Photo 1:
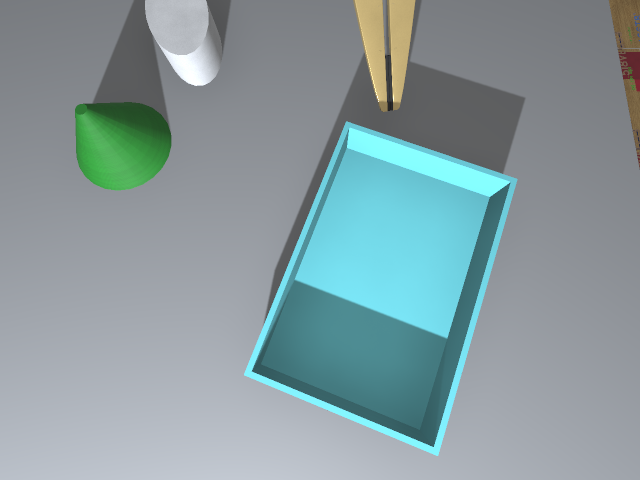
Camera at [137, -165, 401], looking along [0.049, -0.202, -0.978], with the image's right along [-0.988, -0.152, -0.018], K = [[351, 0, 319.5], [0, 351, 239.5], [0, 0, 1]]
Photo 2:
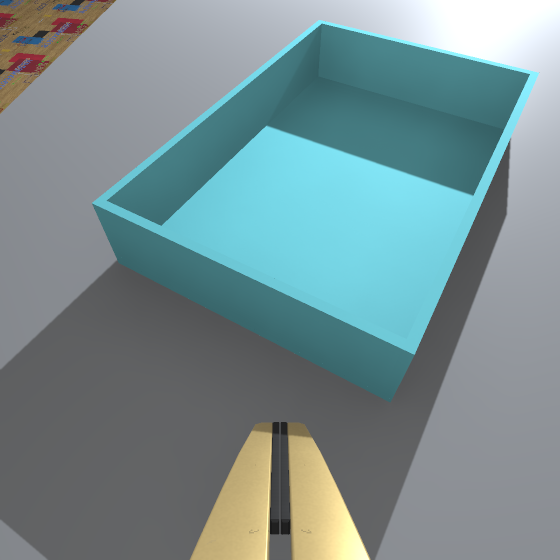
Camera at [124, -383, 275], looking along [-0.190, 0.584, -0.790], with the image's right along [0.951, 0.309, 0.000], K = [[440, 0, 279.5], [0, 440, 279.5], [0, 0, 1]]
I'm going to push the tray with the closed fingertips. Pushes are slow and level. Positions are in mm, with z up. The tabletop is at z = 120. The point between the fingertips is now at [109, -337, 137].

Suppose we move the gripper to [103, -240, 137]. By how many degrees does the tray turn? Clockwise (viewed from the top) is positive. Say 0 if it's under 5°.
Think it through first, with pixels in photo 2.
The push goes from [279, 427] to [333, 218].
In photo 2, it goes mostly up.
The center of mass is at [343, 172]. Projected to the push's height, it's at [344, 163].
The push's line passes through the center of mass.
Pushing up, through the center of mass, slides it with almost no turn.
Answer: 0
